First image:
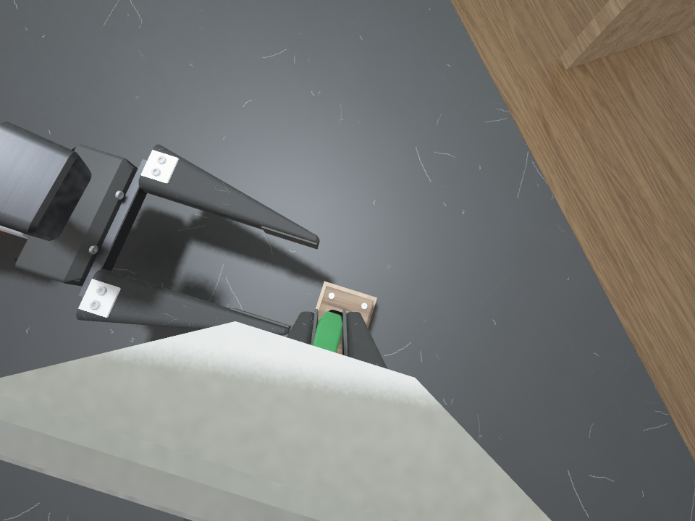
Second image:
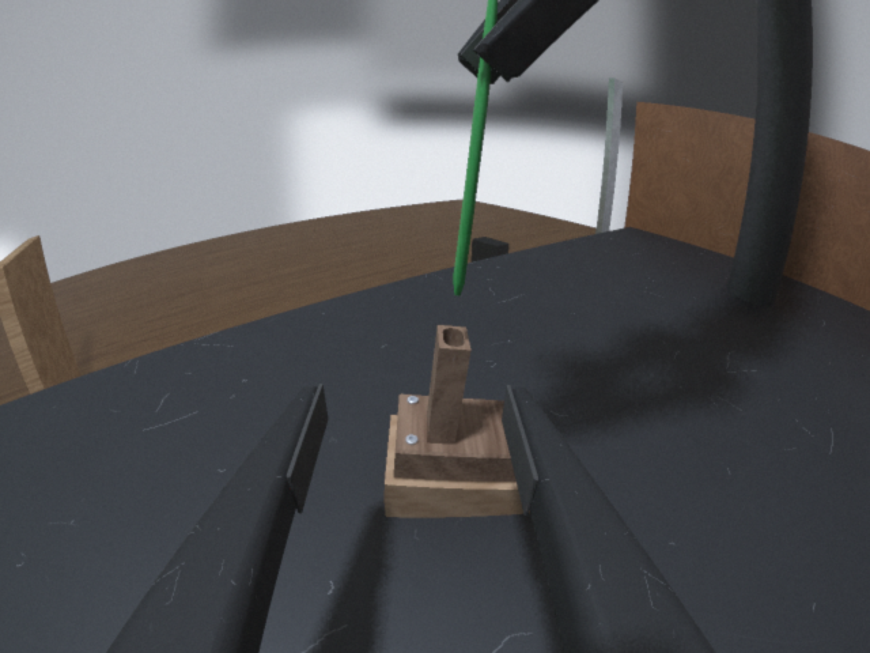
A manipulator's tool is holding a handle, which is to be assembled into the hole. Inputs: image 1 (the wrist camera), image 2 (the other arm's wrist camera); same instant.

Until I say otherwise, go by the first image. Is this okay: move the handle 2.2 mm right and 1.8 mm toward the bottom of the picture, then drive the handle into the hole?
Yes. It's already straight, so go ahead.
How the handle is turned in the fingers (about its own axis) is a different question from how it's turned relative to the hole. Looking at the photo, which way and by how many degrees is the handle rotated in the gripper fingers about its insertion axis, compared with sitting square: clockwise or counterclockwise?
clockwise, 17.0°
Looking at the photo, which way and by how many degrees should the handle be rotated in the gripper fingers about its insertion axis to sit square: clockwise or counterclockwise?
counterclockwise, 17.0°
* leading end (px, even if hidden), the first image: (333, 315)
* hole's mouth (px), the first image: (337, 317)
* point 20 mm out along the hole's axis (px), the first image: (337, 319)
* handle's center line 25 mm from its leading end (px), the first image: (332, 318)
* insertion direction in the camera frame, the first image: [-0.03, 0.11, 0.99]
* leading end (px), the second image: (457, 292)
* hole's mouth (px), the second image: (453, 336)
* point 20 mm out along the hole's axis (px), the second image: (461, 277)
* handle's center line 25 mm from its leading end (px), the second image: (468, 208)
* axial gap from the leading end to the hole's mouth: 16.0 mm
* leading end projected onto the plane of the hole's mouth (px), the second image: (450, 340)
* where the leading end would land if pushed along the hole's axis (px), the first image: (333, 313)
